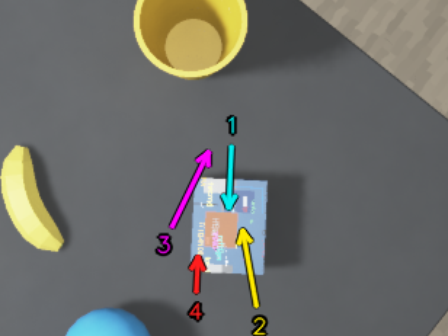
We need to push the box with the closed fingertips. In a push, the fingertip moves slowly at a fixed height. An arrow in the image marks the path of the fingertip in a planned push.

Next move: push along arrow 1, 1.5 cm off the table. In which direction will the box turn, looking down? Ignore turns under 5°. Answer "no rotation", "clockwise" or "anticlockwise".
no rotation

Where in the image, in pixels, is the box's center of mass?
(228, 224)

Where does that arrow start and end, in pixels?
From (231, 146) to (228, 207)
